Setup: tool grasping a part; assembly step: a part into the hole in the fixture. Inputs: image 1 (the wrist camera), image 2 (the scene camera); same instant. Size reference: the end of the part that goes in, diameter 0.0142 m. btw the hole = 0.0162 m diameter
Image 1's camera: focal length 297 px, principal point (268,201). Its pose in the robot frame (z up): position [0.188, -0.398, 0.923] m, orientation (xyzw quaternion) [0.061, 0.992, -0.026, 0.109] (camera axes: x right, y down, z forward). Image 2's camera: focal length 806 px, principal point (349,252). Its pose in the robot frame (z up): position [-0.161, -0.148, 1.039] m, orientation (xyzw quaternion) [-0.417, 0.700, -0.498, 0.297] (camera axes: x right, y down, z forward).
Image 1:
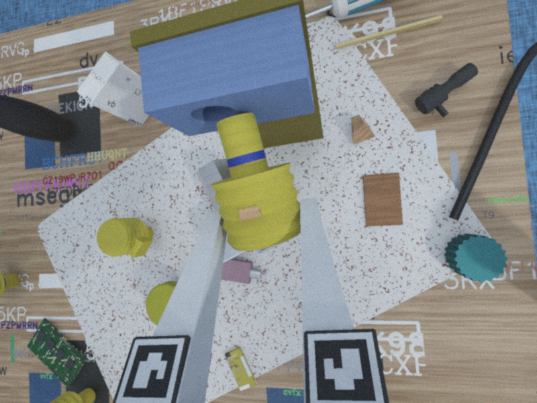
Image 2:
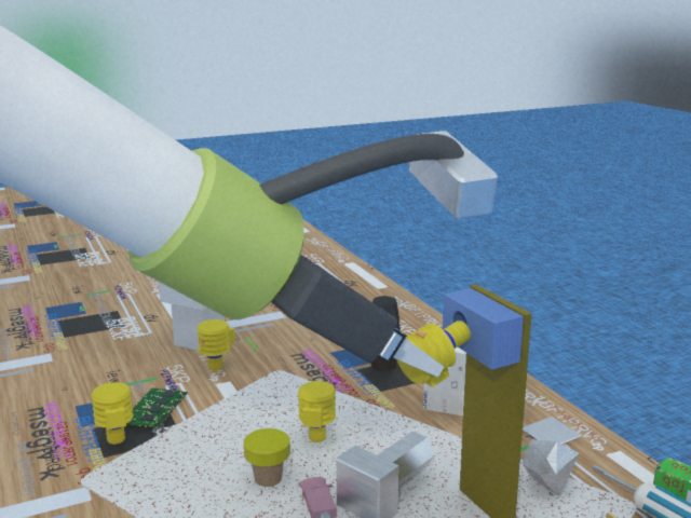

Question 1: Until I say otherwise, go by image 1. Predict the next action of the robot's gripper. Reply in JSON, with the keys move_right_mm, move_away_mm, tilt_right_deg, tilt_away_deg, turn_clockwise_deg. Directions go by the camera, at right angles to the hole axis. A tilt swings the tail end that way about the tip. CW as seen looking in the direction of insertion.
{"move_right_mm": -7.5, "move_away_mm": 1.6, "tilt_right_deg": -10, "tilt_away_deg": -12, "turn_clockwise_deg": 0}

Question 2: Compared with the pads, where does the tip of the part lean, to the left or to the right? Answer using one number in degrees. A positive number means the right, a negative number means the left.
-6
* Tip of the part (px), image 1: (235,118)
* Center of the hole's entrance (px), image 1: (213,115)
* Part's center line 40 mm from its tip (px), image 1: (264,223)
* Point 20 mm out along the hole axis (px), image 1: (219,170)
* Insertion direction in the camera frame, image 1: [-0.11, -0.99, 0.07]
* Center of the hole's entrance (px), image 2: (459,324)
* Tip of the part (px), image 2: (463,330)
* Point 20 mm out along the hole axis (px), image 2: (433,330)
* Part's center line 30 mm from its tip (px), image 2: (427,352)
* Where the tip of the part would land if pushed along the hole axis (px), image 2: (466,329)
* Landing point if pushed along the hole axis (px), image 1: (234,112)
